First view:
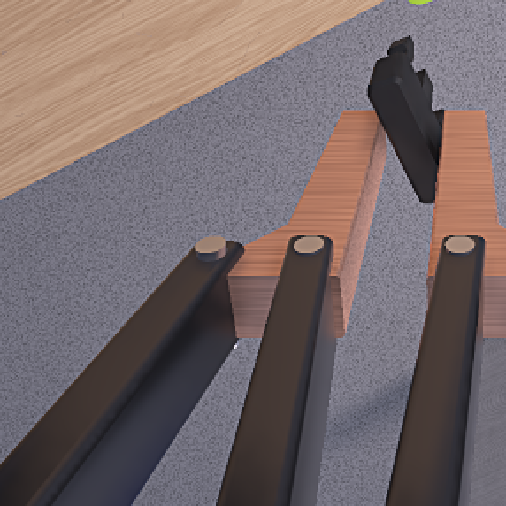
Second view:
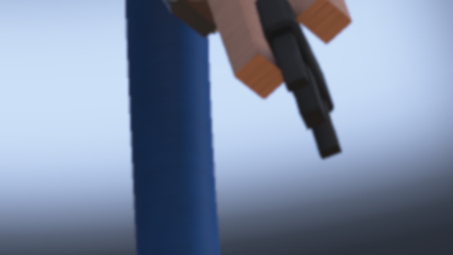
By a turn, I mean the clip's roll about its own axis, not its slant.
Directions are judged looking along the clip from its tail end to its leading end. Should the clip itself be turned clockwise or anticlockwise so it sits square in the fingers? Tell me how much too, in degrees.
22° clockwise
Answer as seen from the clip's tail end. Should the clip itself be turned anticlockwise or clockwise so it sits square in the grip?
clockwise
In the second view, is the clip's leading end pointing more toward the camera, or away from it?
toward
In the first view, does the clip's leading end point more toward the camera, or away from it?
away
